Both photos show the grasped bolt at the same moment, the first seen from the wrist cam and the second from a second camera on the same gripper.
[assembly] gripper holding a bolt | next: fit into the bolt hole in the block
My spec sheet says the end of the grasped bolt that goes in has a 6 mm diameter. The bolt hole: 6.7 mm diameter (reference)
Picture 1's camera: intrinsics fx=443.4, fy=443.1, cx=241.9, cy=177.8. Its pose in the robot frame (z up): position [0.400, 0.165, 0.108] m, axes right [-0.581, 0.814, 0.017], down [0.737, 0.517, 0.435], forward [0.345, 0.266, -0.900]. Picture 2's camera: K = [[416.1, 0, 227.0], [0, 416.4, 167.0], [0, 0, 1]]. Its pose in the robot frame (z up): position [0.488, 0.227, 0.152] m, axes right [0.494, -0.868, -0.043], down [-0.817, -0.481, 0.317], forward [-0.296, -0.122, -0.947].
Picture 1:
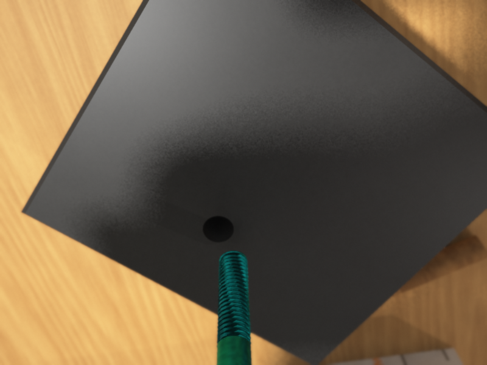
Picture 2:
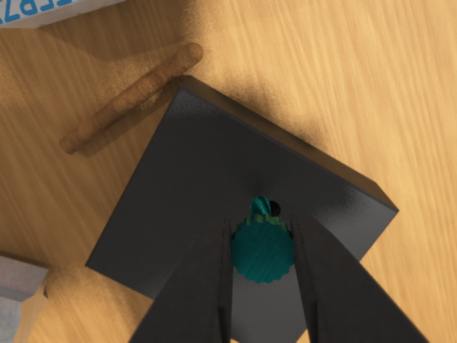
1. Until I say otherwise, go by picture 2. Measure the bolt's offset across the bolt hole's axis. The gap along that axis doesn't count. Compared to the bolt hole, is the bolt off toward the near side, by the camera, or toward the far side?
Toward the near side, 4.5 mm.

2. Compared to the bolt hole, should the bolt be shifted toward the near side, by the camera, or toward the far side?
Toward the far side, 4.5 mm.
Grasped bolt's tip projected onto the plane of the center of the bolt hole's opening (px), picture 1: (233, 246)
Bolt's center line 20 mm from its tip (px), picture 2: (261, 224)
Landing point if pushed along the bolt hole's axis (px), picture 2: (259, 198)
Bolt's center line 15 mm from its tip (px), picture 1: (233, 319)
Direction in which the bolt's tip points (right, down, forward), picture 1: [-0.02, -0.57, 0.82]
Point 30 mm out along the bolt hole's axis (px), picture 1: (212, 334)
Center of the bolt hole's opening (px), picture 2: (270, 210)
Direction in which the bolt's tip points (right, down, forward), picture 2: [0.06, -0.17, 0.98]
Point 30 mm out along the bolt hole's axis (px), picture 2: (276, 258)
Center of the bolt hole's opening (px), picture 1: (218, 229)

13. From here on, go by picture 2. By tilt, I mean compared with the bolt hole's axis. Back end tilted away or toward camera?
toward

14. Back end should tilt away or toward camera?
away
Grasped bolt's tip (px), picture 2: (260, 204)
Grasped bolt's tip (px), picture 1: (233, 260)

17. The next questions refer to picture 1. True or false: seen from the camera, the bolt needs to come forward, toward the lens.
True

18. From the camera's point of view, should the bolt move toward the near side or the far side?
Toward the near side.
